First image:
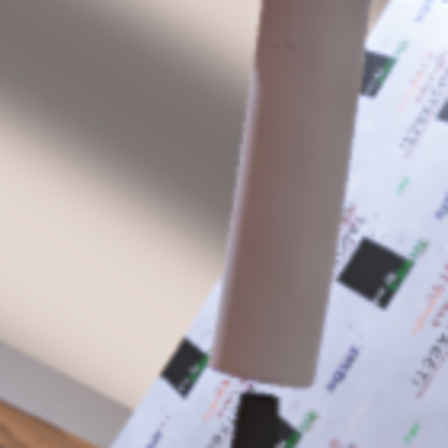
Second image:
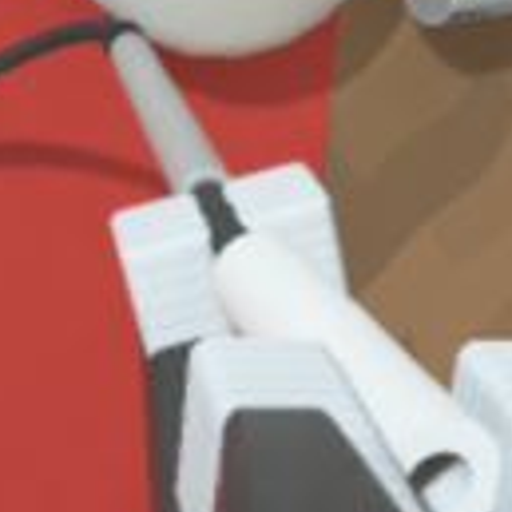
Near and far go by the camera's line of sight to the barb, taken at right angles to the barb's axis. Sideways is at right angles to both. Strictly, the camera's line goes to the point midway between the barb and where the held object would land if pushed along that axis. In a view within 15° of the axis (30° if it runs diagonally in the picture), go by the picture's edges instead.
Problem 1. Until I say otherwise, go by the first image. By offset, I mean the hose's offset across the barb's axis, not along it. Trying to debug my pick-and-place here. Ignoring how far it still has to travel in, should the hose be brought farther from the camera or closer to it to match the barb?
Closer
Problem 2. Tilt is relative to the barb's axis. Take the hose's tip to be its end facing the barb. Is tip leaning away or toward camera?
toward
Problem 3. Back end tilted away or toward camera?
away
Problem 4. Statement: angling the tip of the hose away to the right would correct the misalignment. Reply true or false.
true
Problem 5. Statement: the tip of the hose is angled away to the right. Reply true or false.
false
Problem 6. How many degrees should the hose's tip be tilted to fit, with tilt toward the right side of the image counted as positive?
4°
